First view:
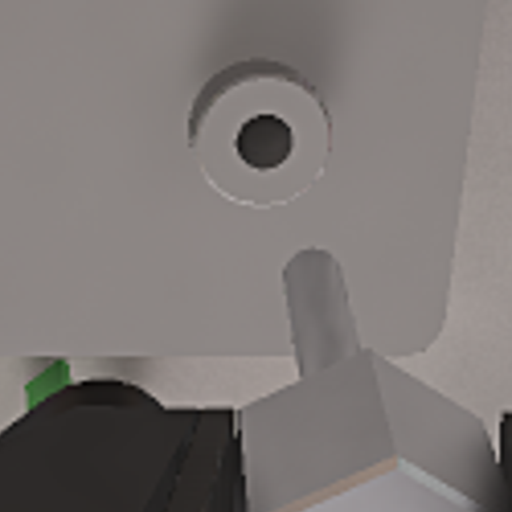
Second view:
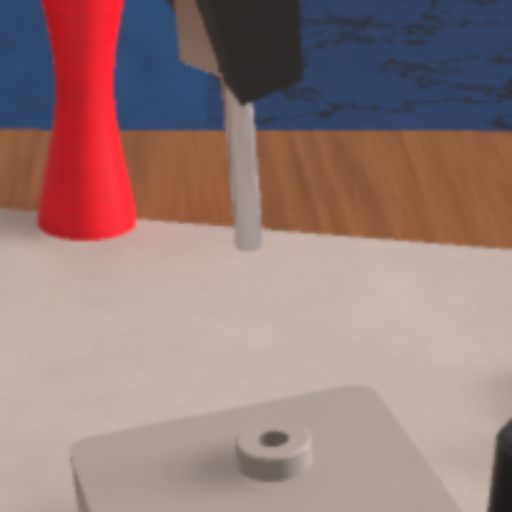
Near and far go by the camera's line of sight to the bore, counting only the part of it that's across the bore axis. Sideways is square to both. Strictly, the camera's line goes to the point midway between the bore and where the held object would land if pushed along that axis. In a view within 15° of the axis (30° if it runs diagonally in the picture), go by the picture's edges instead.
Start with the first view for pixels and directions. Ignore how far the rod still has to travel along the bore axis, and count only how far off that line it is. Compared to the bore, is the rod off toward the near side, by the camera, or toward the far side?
Toward the near side, 3.6 mm.

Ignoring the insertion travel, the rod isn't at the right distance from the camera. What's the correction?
Move it farther from the camera.

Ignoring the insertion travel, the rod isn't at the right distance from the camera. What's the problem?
It's too close to the camera.

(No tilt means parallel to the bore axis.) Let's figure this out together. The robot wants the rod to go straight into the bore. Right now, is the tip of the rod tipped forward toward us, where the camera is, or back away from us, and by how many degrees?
Back away from us, 5 degrees.

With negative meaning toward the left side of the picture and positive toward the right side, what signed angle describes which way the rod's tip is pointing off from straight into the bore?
+5°

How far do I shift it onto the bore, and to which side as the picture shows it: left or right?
1.6 mm to the right

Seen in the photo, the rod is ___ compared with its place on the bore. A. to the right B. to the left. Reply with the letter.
B
